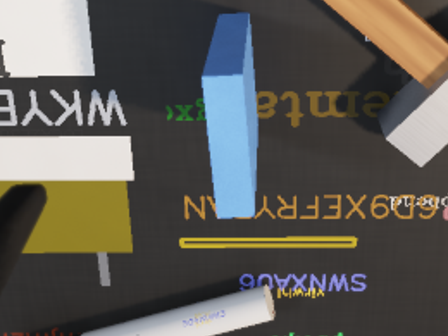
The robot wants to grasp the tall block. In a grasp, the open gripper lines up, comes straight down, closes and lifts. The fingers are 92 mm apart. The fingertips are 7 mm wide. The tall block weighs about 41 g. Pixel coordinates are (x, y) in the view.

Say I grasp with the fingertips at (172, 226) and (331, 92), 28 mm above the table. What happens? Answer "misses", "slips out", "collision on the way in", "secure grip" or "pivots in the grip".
slips out
